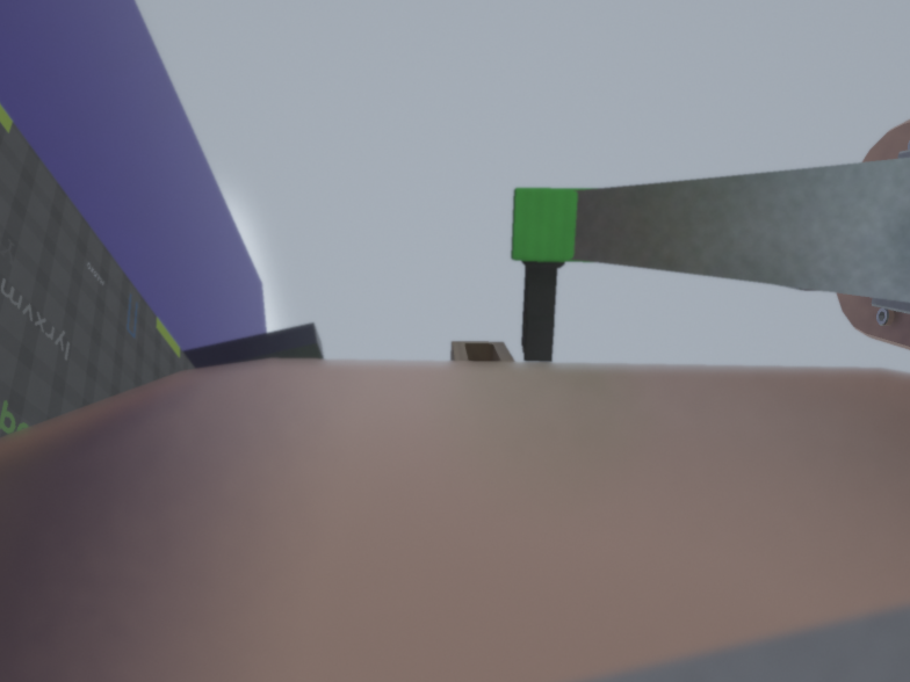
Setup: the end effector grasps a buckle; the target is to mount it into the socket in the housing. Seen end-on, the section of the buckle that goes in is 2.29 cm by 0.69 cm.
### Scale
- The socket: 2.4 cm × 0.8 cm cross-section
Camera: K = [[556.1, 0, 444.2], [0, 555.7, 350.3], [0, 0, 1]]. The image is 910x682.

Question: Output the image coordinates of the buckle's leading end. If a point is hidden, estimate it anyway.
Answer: [535, 353]

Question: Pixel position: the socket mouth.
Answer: [481, 352]

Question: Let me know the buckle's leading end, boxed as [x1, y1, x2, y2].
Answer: [521, 344, 552, 362]

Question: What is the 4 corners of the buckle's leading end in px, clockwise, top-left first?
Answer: [521, 344], [546, 345], [552, 362], [523, 361]

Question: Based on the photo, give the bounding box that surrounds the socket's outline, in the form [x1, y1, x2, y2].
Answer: [464, 343, 502, 363]

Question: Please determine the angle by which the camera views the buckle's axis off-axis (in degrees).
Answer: 78

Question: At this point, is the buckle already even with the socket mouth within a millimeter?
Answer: Yes

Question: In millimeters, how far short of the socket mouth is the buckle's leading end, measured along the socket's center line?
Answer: 0.1 mm

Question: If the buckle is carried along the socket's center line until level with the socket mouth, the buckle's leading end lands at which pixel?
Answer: [535, 353]

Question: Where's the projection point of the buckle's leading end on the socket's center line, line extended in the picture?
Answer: [481, 352]

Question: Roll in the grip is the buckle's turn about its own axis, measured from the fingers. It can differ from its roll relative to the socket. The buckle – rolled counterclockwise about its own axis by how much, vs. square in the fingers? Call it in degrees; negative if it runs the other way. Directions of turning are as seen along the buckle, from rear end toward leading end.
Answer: +2

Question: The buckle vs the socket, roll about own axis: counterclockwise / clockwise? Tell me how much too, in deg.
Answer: 7 degrees clockwise

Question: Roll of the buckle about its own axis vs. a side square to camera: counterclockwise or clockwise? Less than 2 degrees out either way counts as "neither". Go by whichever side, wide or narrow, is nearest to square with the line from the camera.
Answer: Counterclockwise
